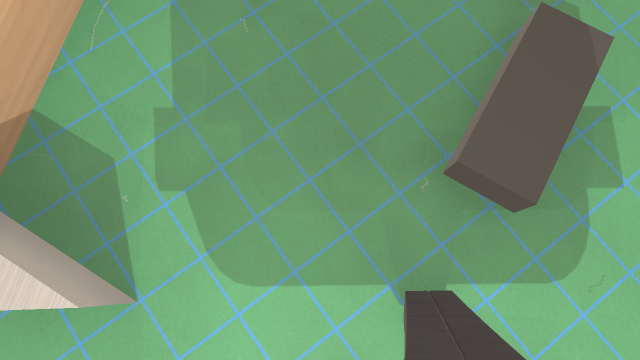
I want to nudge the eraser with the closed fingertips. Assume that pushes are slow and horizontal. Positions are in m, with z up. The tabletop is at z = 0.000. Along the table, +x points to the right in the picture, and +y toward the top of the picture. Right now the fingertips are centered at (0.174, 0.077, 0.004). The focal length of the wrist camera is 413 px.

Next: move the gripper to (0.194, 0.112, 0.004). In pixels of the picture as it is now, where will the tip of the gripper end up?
(487, 178)

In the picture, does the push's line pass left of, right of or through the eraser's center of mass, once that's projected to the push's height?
Through it

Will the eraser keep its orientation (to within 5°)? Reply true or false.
true
